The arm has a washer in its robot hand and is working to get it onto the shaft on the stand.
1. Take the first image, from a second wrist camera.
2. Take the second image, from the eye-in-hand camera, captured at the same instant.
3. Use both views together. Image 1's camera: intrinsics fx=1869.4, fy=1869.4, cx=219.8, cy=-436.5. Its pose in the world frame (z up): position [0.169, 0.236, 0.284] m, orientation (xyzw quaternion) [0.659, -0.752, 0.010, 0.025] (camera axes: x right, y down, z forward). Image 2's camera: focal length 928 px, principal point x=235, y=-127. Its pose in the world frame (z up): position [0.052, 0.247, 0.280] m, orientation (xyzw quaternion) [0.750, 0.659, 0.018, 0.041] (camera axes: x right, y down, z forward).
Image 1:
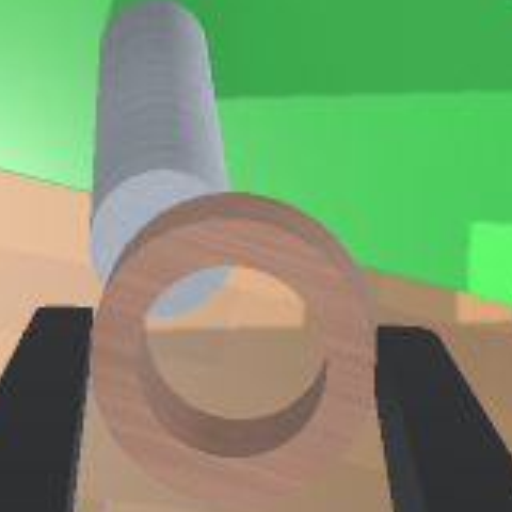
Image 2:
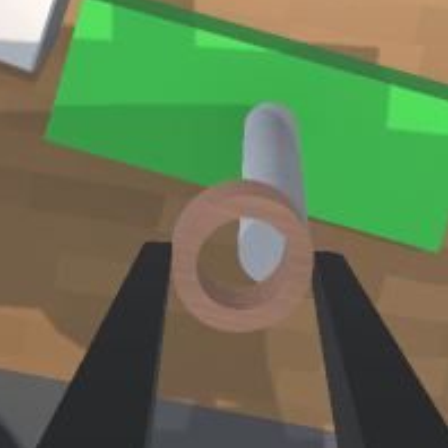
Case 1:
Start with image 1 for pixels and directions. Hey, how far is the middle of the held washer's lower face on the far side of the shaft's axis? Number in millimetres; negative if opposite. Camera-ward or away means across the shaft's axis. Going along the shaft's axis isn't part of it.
4.3
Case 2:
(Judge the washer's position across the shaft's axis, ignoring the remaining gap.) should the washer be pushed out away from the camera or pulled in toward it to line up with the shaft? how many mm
pulled in toward the camera, 4.3 mm
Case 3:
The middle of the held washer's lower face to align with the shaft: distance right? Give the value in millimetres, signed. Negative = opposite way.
-4.6
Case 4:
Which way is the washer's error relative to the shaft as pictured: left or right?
Right
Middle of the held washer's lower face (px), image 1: x=237, y=327
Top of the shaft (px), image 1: x=162, y=243
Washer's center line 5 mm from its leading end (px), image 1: x=231, y=359
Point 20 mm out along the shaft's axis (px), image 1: x=169, y=368
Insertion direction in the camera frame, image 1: [-0.05, -0.02, 1.00]
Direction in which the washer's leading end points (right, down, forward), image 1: [0.08, -0.01, 1.00]
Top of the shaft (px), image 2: x=274, y=251
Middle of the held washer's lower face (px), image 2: x=239, y=244
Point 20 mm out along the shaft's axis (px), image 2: x=277, y=331
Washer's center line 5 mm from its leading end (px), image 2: x=243, y=262
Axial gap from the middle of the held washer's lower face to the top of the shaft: 5.6 mm
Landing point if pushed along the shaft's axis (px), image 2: x=240, y=225
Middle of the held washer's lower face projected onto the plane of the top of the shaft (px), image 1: x=232, y=294
